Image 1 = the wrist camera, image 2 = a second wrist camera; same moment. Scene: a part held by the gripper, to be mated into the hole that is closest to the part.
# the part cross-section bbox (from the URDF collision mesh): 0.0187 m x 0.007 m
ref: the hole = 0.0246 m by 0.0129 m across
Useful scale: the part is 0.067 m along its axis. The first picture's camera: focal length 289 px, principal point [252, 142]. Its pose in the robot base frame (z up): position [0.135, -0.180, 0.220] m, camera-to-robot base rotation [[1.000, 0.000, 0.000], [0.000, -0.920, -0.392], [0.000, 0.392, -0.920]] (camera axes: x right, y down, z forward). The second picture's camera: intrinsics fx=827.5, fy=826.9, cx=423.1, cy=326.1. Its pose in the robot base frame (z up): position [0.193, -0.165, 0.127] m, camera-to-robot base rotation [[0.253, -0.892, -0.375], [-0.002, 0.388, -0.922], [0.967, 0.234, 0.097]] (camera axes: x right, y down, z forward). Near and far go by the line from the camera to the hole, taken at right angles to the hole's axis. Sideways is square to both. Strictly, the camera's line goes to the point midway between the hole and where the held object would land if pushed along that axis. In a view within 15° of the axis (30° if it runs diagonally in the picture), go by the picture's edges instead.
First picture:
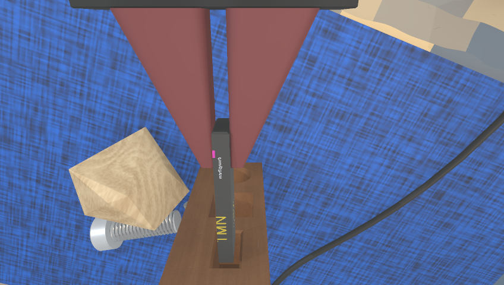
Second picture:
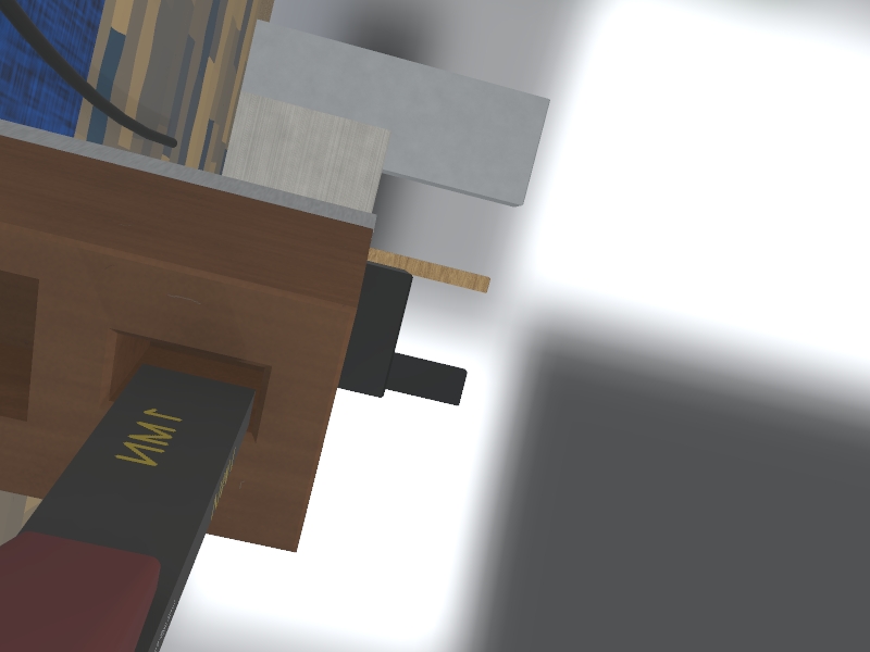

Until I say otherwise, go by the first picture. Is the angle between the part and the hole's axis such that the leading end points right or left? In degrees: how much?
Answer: 0.0°
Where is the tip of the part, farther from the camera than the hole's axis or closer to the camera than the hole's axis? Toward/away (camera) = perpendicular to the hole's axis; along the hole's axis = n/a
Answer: Closer
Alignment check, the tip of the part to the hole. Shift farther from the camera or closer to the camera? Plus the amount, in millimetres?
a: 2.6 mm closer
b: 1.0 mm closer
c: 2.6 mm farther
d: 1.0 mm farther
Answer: c
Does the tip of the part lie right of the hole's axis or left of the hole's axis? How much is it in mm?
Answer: 0.0 mm
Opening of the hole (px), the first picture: [227, 247]
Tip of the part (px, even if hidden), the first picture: [227, 249]
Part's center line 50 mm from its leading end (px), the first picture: [223, 161]
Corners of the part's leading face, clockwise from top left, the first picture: [223, 237], [233, 237], [231, 262], [220, 262]
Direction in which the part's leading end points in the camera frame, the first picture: [0.00, 0.92, 0.39]
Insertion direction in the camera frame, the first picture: [0.00, 0.92, 0.39]
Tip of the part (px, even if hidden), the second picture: [197, 392]
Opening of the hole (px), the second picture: [184, 387]
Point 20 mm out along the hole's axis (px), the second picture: [147, 450]
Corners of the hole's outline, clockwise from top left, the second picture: [114, 336], [263, 370], [250, 436], [106, 404]
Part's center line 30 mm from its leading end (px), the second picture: [140, 496]
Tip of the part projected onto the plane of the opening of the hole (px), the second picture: [199, 389]
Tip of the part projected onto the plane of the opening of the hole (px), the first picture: [227, 251]
